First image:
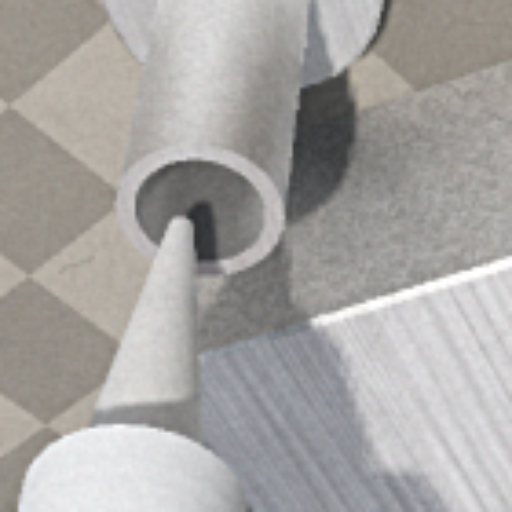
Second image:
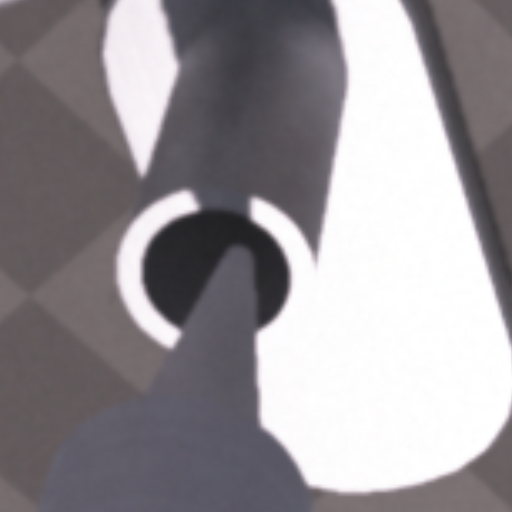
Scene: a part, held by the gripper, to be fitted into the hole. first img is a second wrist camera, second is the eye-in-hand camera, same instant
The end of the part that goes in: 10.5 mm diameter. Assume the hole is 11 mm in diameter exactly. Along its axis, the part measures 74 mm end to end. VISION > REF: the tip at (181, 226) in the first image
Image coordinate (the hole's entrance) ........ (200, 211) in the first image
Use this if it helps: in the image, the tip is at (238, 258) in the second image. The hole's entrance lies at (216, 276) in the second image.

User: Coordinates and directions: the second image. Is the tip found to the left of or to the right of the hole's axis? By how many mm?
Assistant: 1 mm right
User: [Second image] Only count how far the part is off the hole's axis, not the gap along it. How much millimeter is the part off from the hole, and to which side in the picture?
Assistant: 1 mm to the right
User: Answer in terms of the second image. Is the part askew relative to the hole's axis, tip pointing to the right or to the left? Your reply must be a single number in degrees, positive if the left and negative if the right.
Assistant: 0
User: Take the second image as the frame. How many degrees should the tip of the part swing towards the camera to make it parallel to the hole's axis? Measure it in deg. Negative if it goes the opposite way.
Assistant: 0
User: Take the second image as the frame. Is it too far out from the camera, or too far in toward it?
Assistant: Too far in toward the camera, 2 mm.
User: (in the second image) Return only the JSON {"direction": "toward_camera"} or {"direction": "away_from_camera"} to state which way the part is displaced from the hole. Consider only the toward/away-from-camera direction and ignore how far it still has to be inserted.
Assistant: {"direction": "toward_camera"}
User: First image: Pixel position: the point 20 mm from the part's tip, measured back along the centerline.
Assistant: (153, 390)
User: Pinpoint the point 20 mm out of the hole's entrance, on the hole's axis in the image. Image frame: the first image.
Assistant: (173, 374)
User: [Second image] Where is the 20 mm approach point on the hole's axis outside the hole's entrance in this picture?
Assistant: (180, 425)
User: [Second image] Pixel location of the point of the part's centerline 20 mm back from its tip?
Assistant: (203, 406)
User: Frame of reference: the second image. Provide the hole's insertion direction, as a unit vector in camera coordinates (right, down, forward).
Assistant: [0.00, -0.48, 0.88]
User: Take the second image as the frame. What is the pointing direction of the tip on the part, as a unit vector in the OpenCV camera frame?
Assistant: [0.00, -0.48, 0.88]
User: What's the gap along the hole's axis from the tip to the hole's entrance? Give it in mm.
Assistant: 0 mm
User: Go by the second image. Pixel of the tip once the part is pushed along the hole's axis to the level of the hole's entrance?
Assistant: (239, 257)
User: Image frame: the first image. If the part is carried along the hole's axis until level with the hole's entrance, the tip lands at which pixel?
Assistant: (181, 225)
